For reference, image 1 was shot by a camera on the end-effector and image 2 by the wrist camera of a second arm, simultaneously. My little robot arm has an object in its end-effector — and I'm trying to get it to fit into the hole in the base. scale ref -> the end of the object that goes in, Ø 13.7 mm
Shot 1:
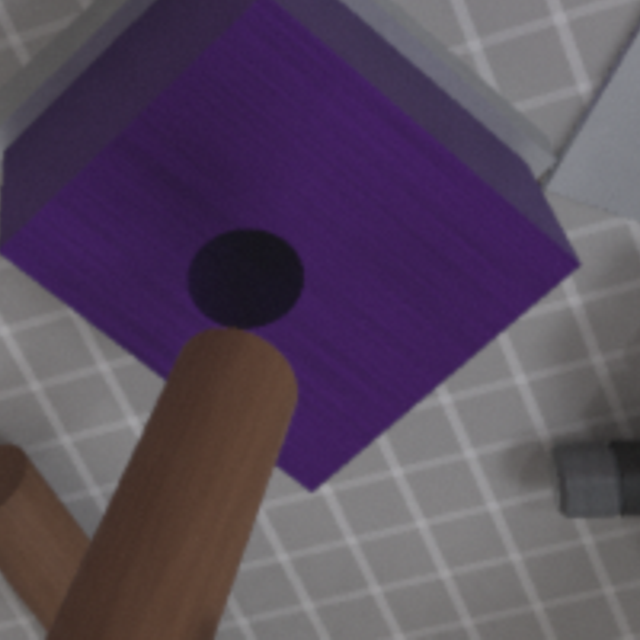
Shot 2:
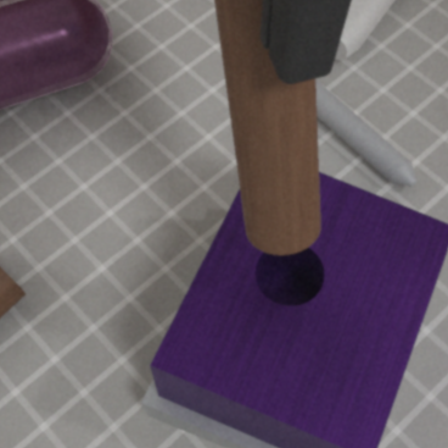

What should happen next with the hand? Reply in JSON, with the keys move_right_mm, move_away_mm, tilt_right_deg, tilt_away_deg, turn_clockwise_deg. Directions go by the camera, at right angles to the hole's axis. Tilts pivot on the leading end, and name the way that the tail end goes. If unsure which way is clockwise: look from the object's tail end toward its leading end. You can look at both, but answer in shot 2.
{"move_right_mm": 3.0, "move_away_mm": -1.4, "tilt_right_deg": 11, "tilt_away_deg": -17, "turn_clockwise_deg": 0}
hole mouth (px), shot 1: (245, 279)
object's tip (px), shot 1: (236, 380)
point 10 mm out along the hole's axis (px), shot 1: (255, 330)
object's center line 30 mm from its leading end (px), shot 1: (155, 577)
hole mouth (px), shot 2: (290, 273)
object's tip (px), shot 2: (283, 227)
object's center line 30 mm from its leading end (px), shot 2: (271, 88)
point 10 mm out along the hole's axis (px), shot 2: (294, 252)
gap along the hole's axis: 16.5 mm
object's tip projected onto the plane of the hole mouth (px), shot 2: (276, 263)
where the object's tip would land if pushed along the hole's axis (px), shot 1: (221, 293)
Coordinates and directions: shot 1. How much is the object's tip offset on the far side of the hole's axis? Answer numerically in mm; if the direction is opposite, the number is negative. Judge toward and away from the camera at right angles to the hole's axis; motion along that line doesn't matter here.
1.4
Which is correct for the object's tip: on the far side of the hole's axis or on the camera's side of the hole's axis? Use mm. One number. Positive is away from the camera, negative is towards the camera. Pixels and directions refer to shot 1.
1.4
